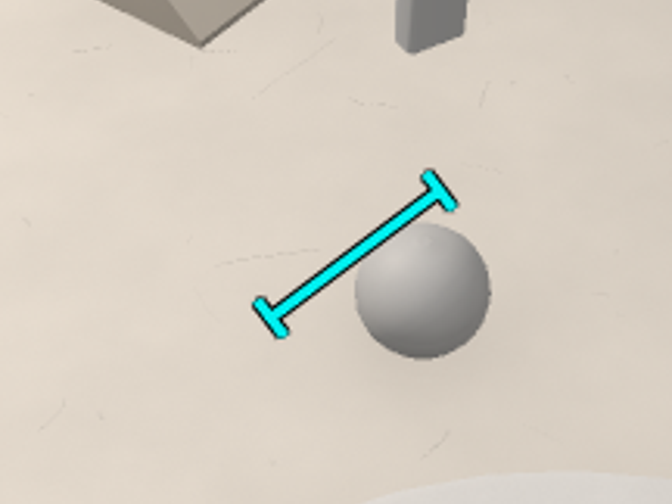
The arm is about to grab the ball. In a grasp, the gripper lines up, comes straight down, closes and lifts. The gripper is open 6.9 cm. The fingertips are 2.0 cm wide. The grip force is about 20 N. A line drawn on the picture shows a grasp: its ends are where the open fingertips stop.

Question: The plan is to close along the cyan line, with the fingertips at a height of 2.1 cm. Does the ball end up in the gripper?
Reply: No
